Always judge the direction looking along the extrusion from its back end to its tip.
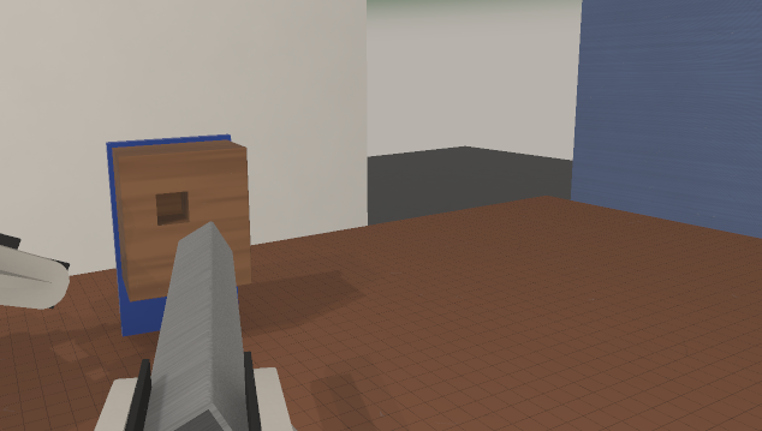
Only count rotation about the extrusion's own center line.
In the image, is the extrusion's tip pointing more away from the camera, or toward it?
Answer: Away
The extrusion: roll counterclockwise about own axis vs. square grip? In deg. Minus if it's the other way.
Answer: +29
